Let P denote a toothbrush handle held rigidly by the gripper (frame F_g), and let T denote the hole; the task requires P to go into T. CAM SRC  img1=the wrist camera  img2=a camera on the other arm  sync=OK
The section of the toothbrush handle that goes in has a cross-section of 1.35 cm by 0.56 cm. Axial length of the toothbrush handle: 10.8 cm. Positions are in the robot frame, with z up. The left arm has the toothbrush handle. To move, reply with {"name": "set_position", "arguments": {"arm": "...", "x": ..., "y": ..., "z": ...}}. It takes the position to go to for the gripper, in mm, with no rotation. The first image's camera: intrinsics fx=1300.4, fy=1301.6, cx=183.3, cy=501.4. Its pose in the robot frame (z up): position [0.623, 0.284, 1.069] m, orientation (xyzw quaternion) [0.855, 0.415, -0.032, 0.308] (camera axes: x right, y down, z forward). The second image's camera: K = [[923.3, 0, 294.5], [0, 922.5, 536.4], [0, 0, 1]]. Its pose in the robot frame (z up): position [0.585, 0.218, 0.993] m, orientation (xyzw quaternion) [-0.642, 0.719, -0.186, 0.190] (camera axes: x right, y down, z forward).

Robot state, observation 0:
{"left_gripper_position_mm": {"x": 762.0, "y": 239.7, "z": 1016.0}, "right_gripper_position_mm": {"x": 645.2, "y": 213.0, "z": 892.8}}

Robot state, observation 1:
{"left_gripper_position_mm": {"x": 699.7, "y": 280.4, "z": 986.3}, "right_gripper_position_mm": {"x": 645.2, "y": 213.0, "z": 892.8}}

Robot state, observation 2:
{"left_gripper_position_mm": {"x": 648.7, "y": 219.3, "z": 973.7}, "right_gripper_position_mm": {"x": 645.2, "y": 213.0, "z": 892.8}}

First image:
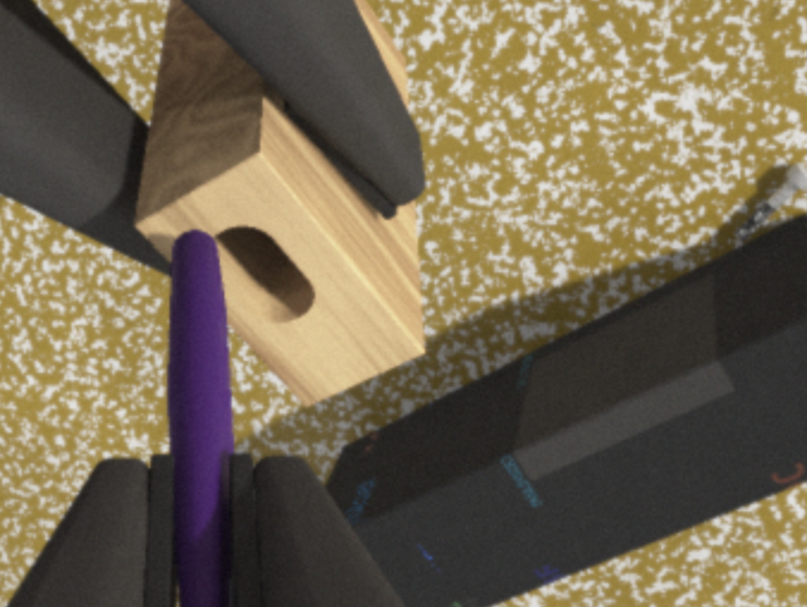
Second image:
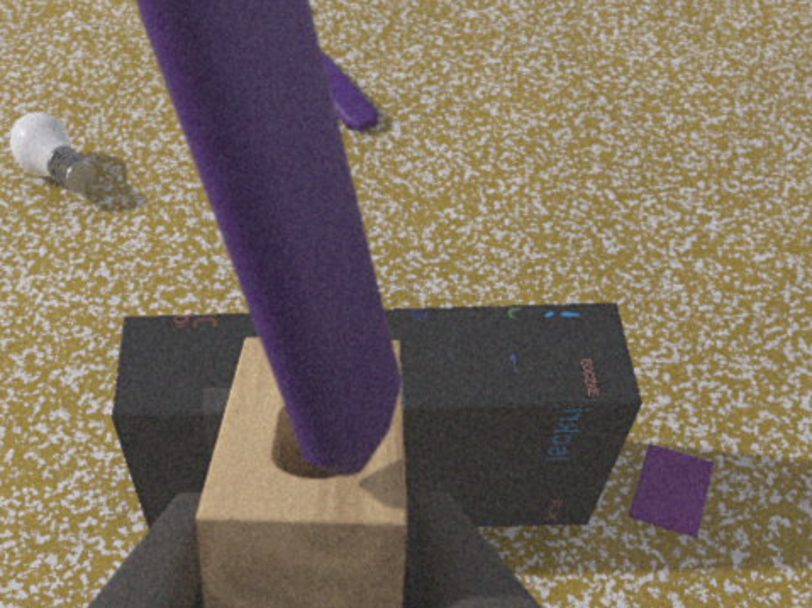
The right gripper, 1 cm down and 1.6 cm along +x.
{"name": "set_position", "arguments": {"arm": "right", "x": 661.2, "y": 213.0, "z": 882.8}}

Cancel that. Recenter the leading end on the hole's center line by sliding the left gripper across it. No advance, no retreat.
{"name": "set_position", "arguments": {"arm": "left", "x": 655.8, "y": 222.5, "z": 970.9}}
